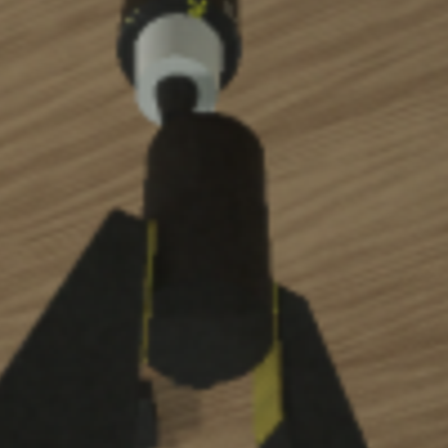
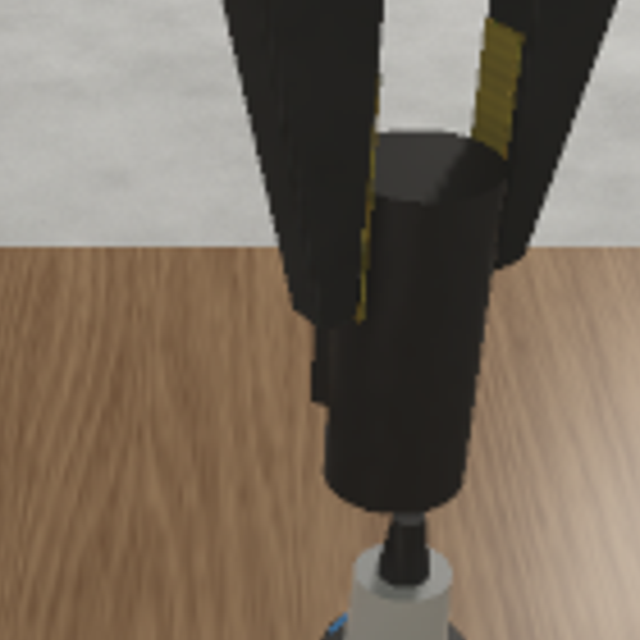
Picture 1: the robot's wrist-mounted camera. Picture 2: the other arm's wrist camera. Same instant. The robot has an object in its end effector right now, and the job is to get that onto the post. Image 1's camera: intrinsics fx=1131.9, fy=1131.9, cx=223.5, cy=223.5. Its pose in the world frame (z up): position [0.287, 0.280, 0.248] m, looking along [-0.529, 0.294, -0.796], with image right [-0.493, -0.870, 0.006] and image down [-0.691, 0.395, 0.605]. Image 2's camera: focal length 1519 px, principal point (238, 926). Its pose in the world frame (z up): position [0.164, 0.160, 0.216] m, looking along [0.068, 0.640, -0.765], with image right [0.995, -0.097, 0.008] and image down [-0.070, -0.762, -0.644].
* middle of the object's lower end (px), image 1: (205, 160)
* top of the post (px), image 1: (175, 122)
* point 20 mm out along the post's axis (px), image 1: (171, 194)
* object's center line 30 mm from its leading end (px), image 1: (204, 285)
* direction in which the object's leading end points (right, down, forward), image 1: [-0.01, -0.60, 0.80]
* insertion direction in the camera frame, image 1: [-0.01, -0.60, 0.80]
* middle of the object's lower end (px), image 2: (393, 475)
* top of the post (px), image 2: (409, 516)
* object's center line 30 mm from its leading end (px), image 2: (415, 249)
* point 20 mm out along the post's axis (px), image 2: (423, 382)
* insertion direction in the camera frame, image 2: [-0.01, 0.64, 0.77]
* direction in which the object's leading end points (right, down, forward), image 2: [-0.01, 0.64, 0.77]
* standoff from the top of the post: 9 mm
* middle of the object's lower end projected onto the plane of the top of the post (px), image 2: (387, 533)
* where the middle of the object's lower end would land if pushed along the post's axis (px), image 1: (206, 129)
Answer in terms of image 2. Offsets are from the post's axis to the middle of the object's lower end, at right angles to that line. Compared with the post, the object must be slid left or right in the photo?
Right
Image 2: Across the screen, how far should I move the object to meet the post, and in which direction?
3 mm to the right
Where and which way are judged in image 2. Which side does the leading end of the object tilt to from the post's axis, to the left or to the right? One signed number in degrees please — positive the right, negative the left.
0
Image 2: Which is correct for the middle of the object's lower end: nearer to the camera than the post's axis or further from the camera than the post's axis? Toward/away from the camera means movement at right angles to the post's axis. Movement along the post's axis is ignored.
nearer
